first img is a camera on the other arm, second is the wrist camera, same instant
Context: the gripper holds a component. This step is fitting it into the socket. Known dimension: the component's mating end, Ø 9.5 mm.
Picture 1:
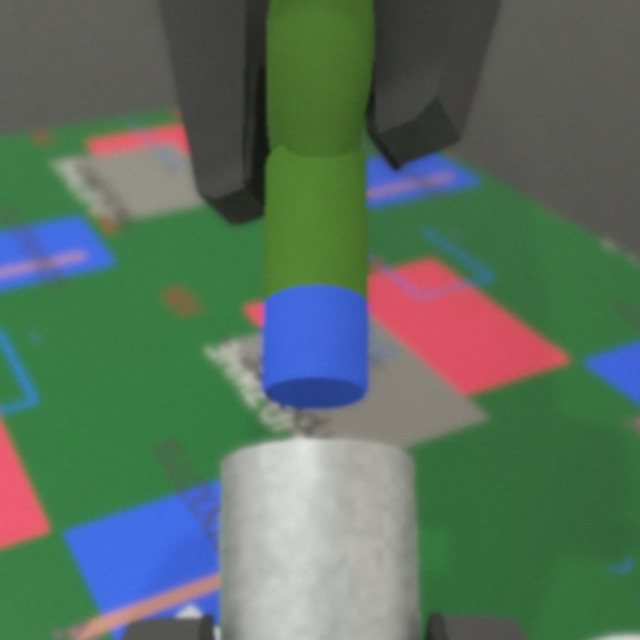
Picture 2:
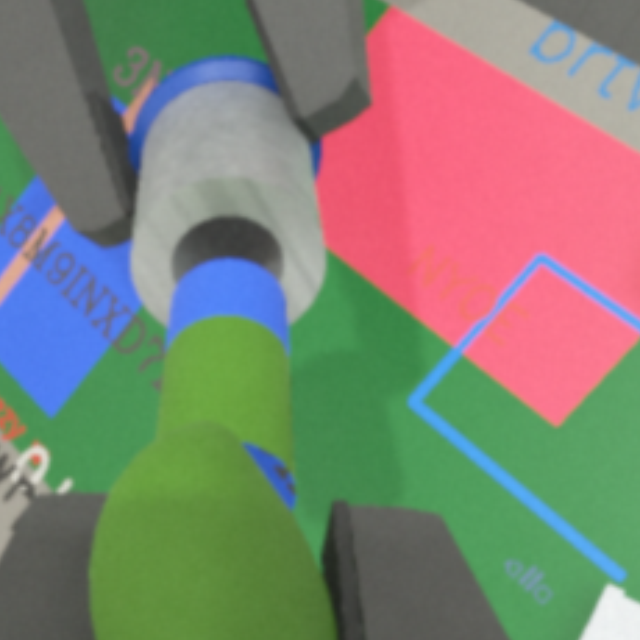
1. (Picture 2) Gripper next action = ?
It's lined up and straight, so slide it straight in.
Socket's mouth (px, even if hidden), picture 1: (316, 465)
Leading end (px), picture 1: (314, 394)
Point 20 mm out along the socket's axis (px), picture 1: (313, 256)
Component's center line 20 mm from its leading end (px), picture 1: (316, 188)
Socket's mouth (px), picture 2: (227, 265)
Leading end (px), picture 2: (228, 306)
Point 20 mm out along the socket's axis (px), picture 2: (230, 411)
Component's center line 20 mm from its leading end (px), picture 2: (223, 471)
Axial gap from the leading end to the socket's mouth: 6.6 mm
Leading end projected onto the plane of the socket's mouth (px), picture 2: (227, 264)
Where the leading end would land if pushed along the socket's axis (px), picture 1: (316, 465)

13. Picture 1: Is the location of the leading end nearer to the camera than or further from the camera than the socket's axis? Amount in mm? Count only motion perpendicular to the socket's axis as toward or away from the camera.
Nearer, 0.1 mm
